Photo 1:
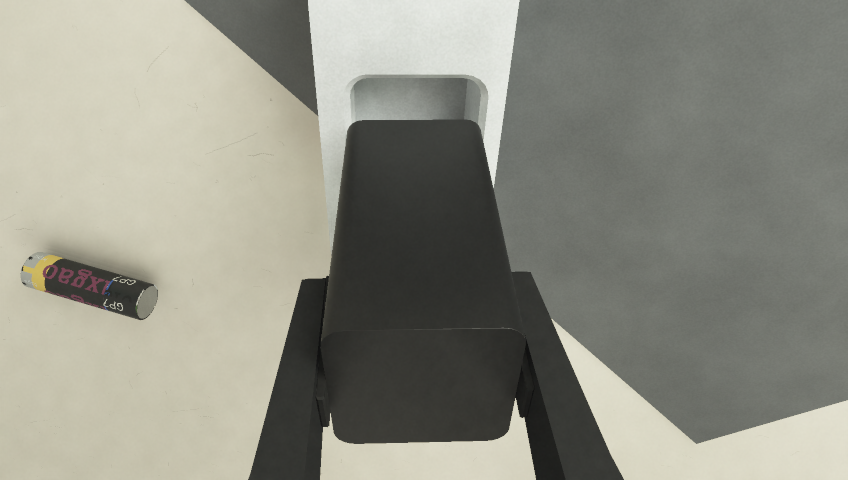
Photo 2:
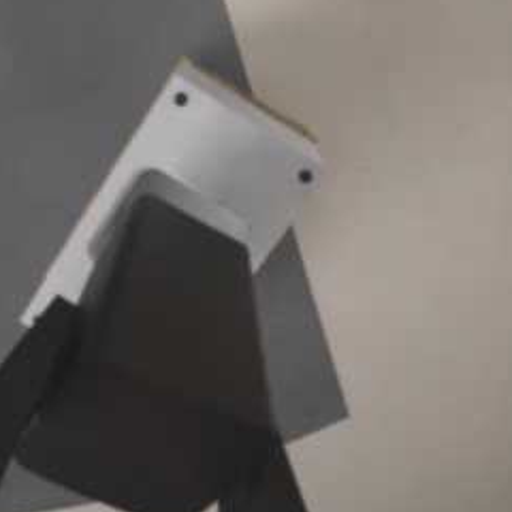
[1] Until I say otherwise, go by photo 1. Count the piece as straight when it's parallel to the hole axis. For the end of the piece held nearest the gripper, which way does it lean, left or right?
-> left
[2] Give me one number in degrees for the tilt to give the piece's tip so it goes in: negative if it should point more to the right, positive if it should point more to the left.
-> +2°
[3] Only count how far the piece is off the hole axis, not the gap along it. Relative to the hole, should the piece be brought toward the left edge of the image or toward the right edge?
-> It should be brought toward the right edge.
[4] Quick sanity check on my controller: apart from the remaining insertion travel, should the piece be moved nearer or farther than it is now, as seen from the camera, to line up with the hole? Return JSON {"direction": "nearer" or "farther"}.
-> {"direction": "nearer"}
